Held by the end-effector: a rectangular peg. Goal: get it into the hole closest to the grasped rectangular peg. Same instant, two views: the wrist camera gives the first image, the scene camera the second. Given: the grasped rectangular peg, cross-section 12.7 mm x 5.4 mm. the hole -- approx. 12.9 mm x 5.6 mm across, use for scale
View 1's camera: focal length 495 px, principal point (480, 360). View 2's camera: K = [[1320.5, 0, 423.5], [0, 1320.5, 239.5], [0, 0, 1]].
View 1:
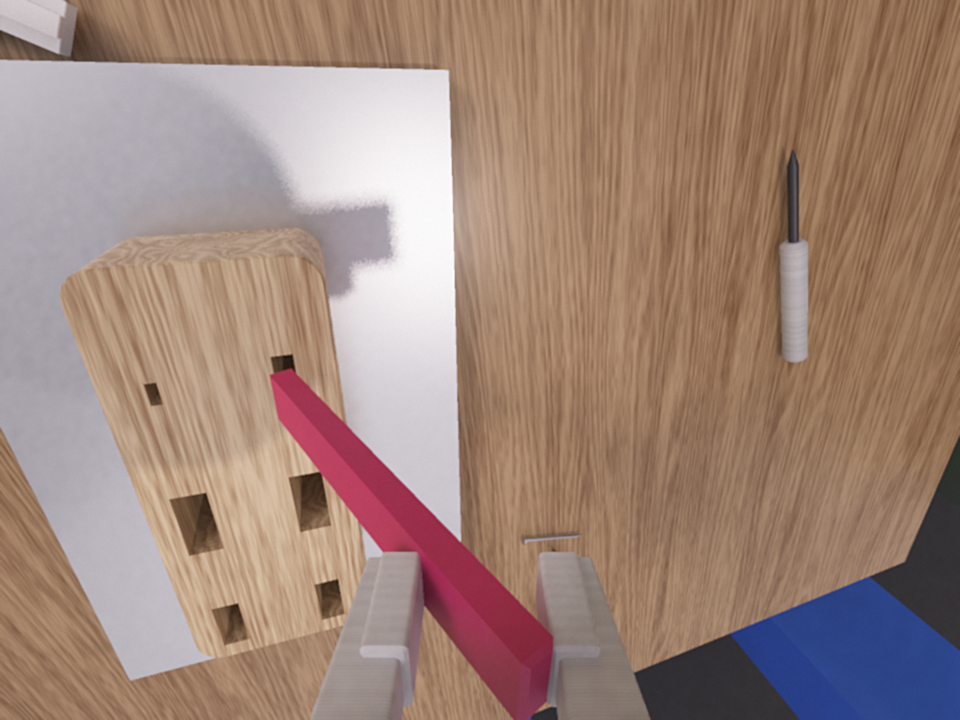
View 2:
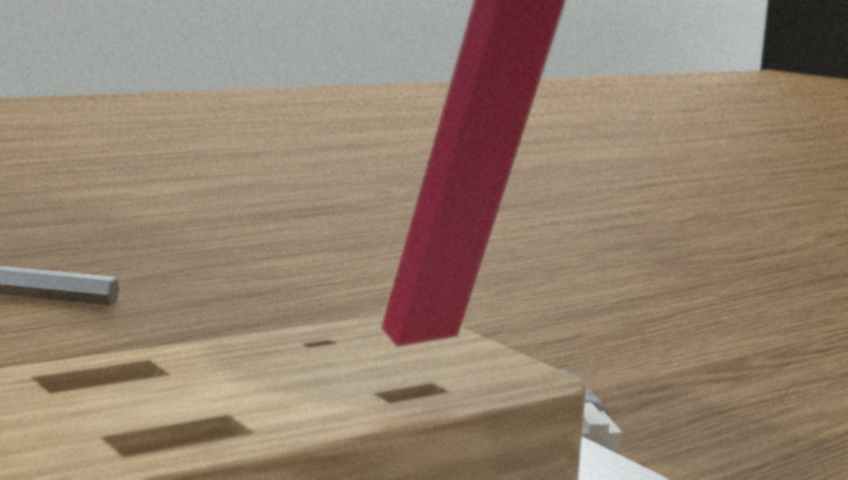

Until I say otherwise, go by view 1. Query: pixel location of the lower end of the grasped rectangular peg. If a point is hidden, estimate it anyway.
(283, 392)
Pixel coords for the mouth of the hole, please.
(285, 376)
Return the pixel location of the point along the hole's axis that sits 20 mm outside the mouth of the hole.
(282, 414)
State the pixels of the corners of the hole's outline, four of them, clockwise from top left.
(270, 356), (292, 354), (300, 396), (279, 399)
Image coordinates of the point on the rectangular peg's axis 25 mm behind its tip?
(324, 439)
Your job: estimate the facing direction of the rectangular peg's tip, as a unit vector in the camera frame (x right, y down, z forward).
[-0.63, -0.36, 0.69]
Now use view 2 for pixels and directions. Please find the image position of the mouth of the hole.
(411, 392)
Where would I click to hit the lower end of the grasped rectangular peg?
(418, 336)
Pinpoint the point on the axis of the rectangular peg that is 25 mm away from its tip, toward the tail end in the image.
(455, 215)
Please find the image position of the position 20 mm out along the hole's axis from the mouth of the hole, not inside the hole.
(417, 282)
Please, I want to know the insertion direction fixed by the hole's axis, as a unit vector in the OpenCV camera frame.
[-0.05, 0.97, 0.22]
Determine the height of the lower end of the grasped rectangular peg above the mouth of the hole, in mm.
10
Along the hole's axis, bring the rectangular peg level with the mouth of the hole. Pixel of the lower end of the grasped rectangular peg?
(415, 392)
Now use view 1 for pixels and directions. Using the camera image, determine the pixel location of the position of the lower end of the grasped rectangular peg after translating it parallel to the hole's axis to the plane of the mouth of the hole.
(285, 374)
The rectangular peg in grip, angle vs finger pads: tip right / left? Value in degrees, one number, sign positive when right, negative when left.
-39
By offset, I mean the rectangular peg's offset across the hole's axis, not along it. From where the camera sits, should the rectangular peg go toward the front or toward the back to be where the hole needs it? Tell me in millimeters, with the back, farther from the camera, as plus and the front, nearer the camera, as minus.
+1 mm
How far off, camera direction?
1 mm too close to the camera.
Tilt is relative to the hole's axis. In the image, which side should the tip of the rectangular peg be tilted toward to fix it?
Right
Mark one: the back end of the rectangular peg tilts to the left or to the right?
right
